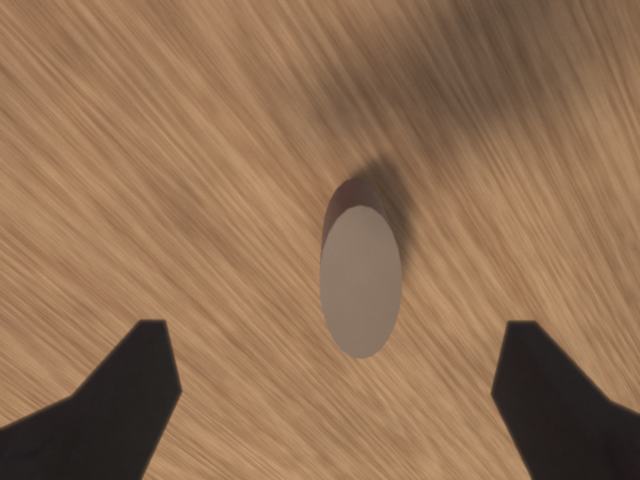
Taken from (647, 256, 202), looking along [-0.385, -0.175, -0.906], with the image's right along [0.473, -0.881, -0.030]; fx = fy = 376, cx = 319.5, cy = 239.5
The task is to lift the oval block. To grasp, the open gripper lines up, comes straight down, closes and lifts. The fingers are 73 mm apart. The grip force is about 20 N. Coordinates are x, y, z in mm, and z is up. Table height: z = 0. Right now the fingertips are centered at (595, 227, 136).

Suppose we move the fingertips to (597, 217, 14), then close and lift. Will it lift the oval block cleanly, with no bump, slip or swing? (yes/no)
yes

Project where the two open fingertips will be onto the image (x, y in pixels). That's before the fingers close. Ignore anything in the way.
(282, 198) and (422, 197)

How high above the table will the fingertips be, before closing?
14 mm
